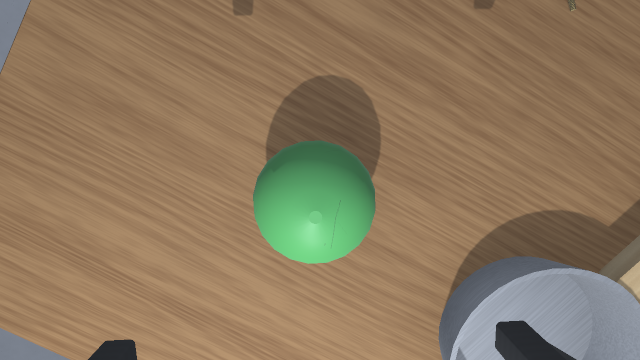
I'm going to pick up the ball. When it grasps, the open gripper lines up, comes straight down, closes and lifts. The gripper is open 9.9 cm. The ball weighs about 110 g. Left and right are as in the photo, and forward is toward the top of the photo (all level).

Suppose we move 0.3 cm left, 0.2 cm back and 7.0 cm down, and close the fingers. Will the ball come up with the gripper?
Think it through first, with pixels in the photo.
Open fingertips: [202, 259] and [411, 250]
Their height above the table: 7.4 cm
Way in: clear.
Between the pads: nothing. They close 0.8 cm short of it.
Answer: No

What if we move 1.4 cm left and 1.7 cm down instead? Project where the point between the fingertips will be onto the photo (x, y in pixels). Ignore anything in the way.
[272, 311]
